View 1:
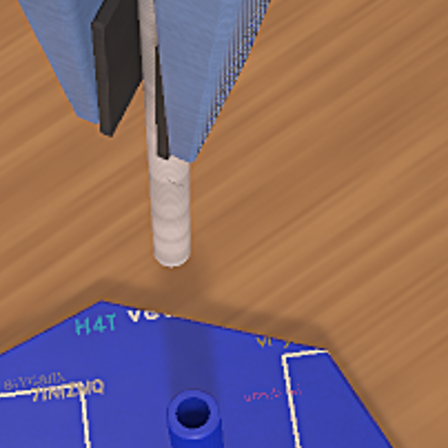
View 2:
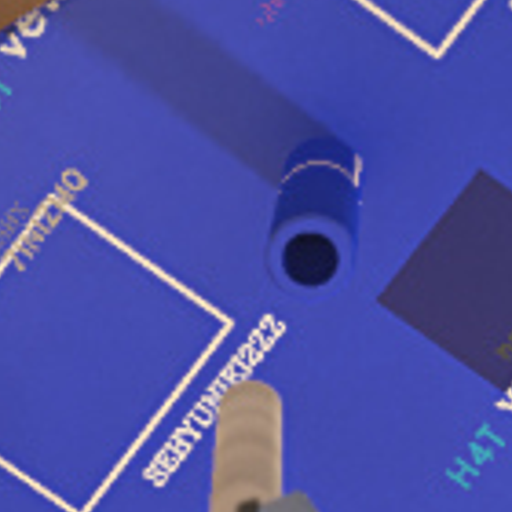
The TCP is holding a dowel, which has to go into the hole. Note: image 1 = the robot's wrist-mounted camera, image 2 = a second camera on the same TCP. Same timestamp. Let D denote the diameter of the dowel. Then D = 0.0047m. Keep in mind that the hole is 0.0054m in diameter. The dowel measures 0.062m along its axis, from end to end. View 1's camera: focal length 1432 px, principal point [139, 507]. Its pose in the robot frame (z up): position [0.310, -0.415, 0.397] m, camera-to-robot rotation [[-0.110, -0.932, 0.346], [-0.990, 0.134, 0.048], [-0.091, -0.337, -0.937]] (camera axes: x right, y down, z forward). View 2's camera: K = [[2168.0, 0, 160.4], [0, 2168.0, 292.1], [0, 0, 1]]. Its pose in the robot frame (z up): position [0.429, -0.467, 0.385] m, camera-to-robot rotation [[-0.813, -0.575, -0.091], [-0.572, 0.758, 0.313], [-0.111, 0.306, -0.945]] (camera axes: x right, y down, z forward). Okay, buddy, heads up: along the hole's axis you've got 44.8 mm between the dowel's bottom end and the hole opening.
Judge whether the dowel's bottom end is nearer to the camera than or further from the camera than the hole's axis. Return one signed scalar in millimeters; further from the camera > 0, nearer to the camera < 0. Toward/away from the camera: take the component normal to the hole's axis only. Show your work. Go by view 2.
View 2: tip at [250, 410], hole at [310, 259]
View 1: tip at [172, 250], hole at [193, 412]
Let g be the gap along the axis, d the offset away from view 2's camera, and s the offset to the right in view 2
s ≈ -2.7 mm
In view 2 it looks 11.7 mm out along the axis: 0.3 g + 0.96 d + 0.02 s = 11.7
In view 1 it looks 20.9 mm out along the axis: 0.4 g - 0.4 d - 0.82 s = 20.9
Solving: g = 44.9 mm, d = -1.8 mm
=> -1.8
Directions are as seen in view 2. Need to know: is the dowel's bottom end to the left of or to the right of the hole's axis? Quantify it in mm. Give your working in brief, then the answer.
Tip at [250, 410], hole at [310, 259]
Gap along the axis ≈ 44.8 mm
Pushed straight in, it lands at [284, 238]
Its miss has a component of 28.8 px to the left
Scale that way ≈ 10.74 px/mm
Offset = 28.8 / 10.74 = 2.7 mm
=> 2.7 mm left
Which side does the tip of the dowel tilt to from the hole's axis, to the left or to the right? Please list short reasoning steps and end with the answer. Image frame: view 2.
Tip at [250, 410]
10 mm back along its center line: [248, 459]
If it were straight, that would be at [239, 462]
The difference has a component of 8.0 px to the right
At about 14.47 px/mm, that's 8.0 / 14.47 = 0.6 mm
Its back end leans asin(0.6 / 10) = 3° that way, so its tip points to the left
=> Left
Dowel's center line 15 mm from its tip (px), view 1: [169, 189]
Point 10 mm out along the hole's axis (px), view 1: [189, 386]
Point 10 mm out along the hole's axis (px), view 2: [305, 292]
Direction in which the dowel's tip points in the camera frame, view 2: [0.05, -0.29, 0.96]
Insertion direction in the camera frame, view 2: [0.11, -0.31, 0.95]
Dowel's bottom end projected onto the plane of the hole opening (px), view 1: [192, 394]
